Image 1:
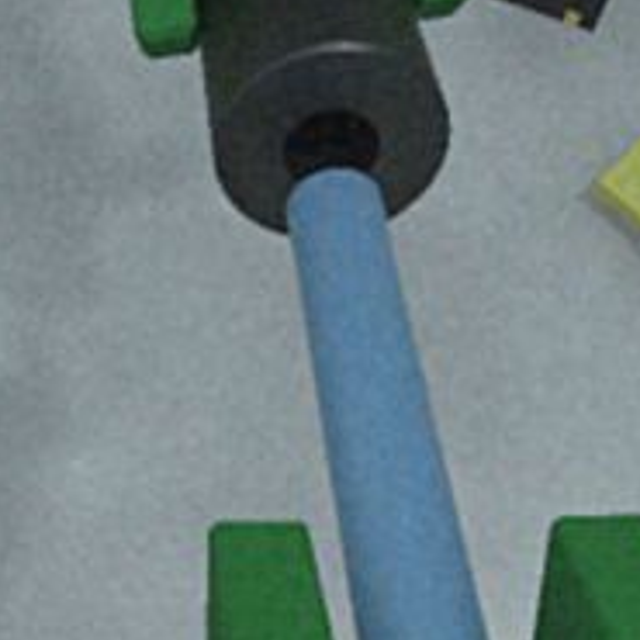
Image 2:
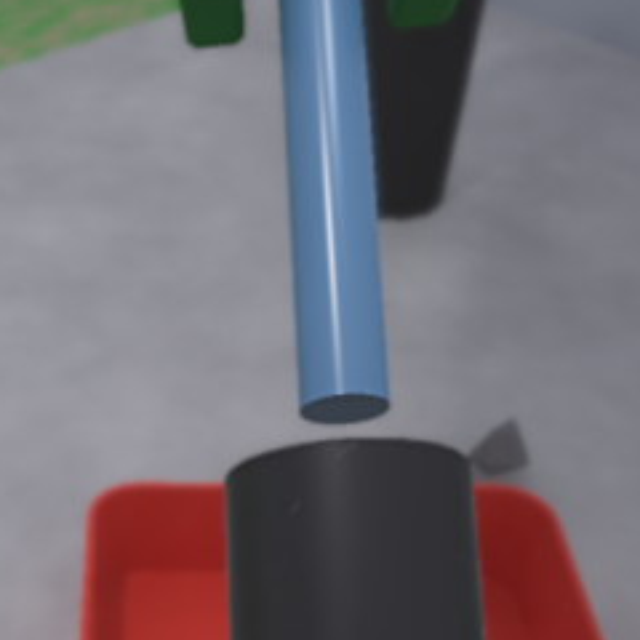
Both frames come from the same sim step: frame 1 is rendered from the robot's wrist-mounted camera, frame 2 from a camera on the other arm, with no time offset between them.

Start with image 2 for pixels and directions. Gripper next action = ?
Swing the gripped cylinder's back end 2° nearer to the camera, pivoting on its tip. Move the gripped cylinder 1.5 mm nearer to the camera. Then push it straight in.
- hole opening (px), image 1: (331, 149)
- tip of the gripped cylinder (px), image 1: (333, 207)
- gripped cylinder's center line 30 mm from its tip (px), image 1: (400, 534)
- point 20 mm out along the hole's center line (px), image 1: (371, 326)
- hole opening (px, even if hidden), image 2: (344, 470)
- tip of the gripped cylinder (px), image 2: (344, 410)
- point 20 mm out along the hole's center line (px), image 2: (330, 222)
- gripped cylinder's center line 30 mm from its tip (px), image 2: (323, 69)
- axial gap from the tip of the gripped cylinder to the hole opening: 5.1 mm
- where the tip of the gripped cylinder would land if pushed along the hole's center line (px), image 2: (348, 475)
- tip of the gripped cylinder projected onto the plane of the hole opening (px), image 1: (324, 166)
